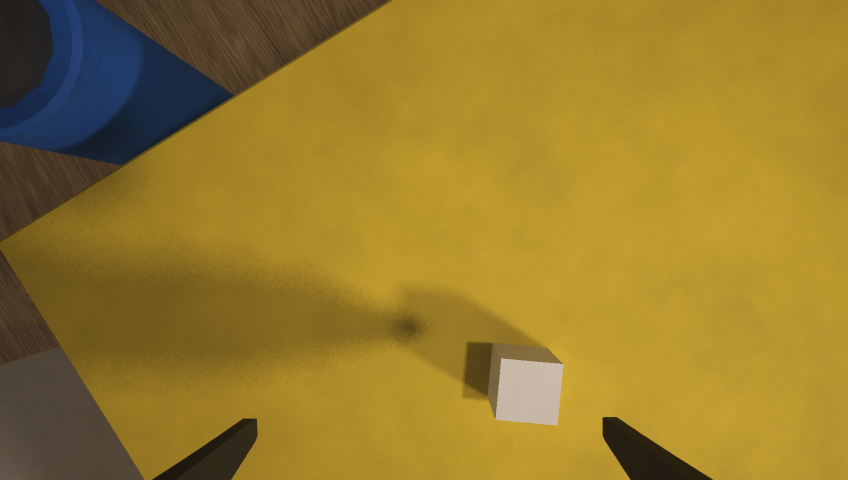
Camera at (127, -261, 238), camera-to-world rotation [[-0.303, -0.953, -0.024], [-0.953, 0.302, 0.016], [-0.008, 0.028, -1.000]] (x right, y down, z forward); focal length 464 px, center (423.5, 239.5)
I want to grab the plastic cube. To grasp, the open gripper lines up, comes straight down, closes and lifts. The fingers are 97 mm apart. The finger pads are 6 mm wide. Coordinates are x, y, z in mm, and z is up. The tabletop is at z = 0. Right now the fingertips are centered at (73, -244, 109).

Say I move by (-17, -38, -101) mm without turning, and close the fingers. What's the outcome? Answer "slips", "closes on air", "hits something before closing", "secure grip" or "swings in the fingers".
secure grip
